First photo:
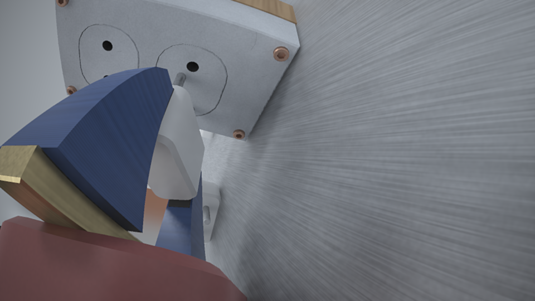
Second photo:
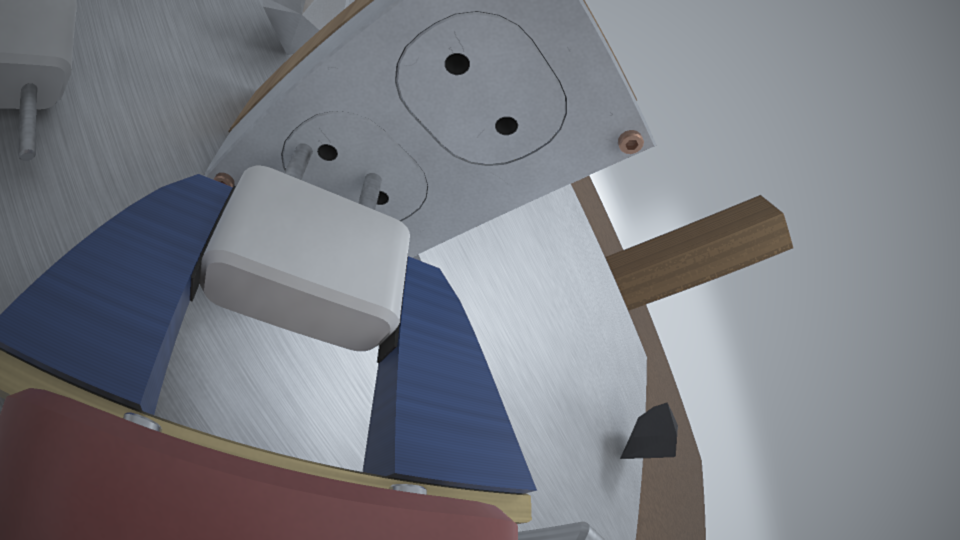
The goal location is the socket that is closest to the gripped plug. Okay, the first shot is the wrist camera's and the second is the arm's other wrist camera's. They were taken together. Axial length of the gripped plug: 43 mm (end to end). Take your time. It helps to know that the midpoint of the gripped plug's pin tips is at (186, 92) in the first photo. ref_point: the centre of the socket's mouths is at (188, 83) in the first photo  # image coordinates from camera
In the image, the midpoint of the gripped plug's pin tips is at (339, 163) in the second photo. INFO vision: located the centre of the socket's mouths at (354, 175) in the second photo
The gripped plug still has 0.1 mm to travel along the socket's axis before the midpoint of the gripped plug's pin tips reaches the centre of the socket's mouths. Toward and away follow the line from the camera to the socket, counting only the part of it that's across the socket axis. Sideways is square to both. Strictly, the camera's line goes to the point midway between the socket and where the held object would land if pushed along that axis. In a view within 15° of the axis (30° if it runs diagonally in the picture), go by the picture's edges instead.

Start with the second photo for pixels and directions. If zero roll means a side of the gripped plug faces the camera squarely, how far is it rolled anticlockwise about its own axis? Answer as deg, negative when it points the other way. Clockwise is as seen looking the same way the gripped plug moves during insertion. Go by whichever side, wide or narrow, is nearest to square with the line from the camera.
-6
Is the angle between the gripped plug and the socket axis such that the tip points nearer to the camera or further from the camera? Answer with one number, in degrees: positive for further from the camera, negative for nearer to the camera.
0
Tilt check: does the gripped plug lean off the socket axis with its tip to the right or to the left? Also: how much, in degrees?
0°
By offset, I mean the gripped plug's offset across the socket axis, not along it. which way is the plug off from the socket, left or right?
left
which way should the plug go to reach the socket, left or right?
right
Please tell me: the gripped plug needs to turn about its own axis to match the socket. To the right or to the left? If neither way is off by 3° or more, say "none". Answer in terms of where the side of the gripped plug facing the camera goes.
Right
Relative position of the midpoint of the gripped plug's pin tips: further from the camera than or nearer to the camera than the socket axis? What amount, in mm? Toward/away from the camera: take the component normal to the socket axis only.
Nearer, 3 mm
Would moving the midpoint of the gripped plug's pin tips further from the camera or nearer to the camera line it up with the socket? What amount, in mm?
Further, 3 mm
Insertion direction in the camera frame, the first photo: [0.00, -0.79, 0.61]
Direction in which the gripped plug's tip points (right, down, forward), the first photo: [0.00, -0.79, 0.61]
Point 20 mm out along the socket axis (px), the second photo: (337, 234)
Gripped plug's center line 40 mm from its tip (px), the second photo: (298, 297)
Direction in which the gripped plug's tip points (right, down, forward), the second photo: [0.00, -0.79, 0.61]
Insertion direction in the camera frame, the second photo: [0.00, -0.79, 0.61]
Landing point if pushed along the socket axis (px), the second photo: (339, 163)
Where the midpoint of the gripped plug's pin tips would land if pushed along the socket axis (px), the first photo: (186, 92)
